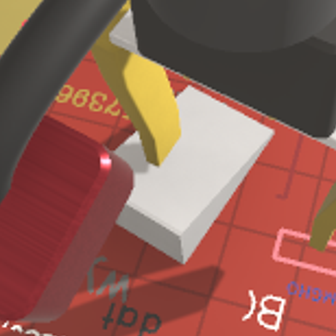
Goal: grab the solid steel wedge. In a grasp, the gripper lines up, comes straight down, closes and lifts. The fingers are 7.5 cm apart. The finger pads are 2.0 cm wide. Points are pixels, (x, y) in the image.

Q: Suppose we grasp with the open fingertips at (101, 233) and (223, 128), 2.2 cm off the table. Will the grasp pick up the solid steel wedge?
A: No.
